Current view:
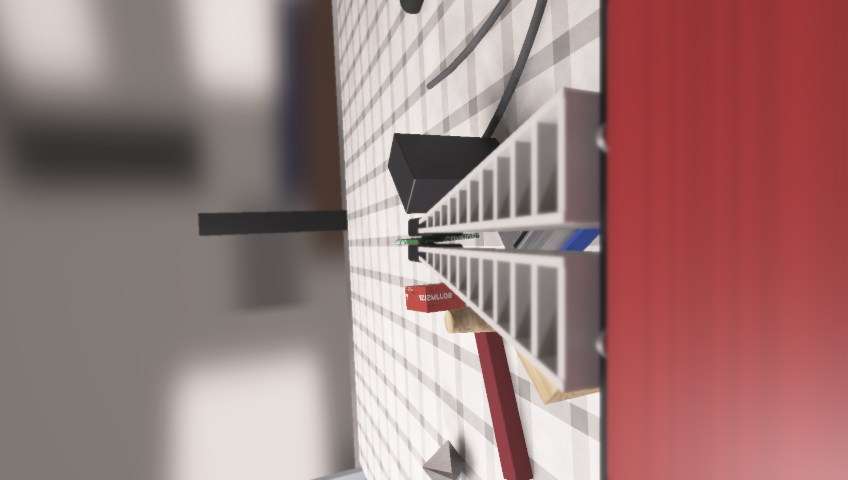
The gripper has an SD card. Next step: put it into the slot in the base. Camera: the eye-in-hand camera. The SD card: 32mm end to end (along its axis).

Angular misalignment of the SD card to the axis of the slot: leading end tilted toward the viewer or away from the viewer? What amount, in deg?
6° away
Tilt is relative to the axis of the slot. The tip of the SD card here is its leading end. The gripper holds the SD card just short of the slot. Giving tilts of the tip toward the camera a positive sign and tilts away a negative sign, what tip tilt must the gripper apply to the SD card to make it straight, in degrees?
+6°
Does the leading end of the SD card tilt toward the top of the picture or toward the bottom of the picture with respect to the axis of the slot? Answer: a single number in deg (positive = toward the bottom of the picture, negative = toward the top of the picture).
-3
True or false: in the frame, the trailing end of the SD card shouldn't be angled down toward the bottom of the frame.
True
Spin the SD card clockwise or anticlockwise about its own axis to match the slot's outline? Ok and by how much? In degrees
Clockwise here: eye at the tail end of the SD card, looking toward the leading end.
37° anticlockwise
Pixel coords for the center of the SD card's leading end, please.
[465, 235]
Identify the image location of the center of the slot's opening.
[524, 233]
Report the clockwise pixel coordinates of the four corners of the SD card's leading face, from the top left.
[452, 233], [479, 233], [479, 237], [452, 238]
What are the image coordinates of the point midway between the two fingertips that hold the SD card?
[422, 239]
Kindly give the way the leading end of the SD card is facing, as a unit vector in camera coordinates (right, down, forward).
[0.88, -0.10, 0.46]
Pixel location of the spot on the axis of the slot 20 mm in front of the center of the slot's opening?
[490, 235]
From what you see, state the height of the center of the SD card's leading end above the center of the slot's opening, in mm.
34.3
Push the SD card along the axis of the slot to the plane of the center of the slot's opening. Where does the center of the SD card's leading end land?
[524, 232]
